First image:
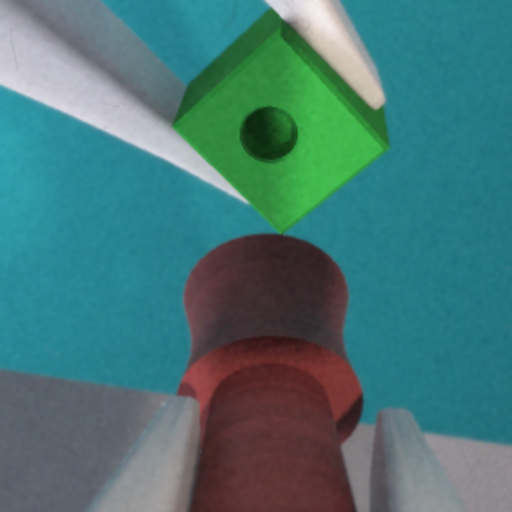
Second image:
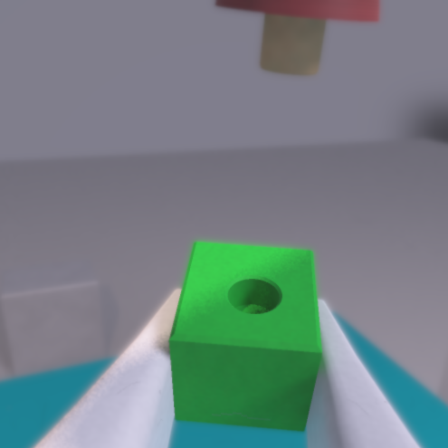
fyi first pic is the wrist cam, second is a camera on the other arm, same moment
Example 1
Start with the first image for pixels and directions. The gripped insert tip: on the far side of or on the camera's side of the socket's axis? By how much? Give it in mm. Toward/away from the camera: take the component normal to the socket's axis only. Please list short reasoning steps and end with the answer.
The first image: tip at [265, 269], socket at [270, 134]
The second image: tip at [288, 70], socket at [253, 293]
Let g be the gap along the axis, d the offset away from the first image's camera, and s the offset to the right in the first image
s ≈ 1.2 mm
In the first image it looks 12.1 mm out along the axis: 0.36 g + 0.93 d - 0.01 s = 12.1
In the second image it looks 21.0 mm out along the axis: 0.74 g + 0.44 d + 0.51 s = 21.0
Solving: g = 25.7 mm, d = 3.1 mm
Answer: far side, 3.1 mm
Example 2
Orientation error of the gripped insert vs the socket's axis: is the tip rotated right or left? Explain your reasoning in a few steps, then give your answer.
Tip at [265, 269]
20 mm back along its center line: [270, 426]
If it were straight, that would be at [250, 399]
The difference has a component of 23.1 px right
At about 13.4 px/mm, that's 23.1 / 13.4 = 1.7 mm
Its back end leans asin(1.7 / 20) = 5° that way, so its tip points left
Answer: left
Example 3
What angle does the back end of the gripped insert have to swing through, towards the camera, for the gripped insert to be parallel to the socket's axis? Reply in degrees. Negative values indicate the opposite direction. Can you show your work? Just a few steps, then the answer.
If it were straight, the gripped insert would be seen about 29° from end-on
It's seen about 36° from end-on
Its back end leans 36 - 29 = 7° away from the camera, so its tip points towards the camera
Answer: 7
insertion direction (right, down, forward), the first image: [0.05, -0.51, 0.86]
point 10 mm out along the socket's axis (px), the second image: [259, 225]
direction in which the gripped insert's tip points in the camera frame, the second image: [-0.08, 0.86, 0.50]
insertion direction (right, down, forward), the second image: [-0.03, 0.78, 0.62]
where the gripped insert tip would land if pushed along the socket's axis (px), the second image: [267, 279]
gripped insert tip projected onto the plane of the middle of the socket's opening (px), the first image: [277, 161]
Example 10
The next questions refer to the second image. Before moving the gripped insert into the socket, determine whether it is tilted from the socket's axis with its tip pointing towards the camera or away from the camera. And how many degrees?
towards, 8°
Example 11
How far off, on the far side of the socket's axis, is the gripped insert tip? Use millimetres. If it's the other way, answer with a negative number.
3.0
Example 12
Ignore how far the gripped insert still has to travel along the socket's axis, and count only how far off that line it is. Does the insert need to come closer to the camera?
Yes.
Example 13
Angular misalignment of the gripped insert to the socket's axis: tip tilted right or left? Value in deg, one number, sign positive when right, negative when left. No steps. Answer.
-2
